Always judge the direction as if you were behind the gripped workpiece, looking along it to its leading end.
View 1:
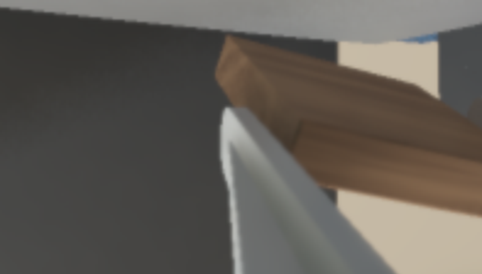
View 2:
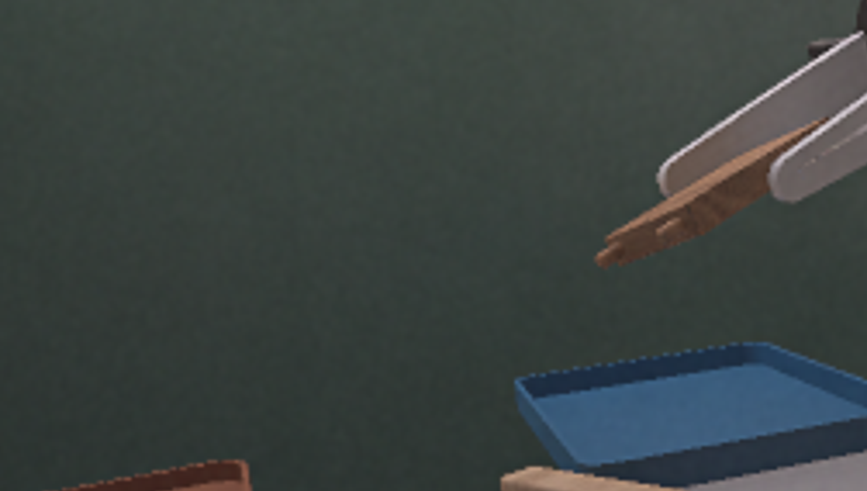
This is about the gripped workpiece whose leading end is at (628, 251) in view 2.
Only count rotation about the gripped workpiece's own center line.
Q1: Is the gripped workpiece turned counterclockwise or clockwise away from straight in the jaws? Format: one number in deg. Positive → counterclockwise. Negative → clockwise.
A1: -15
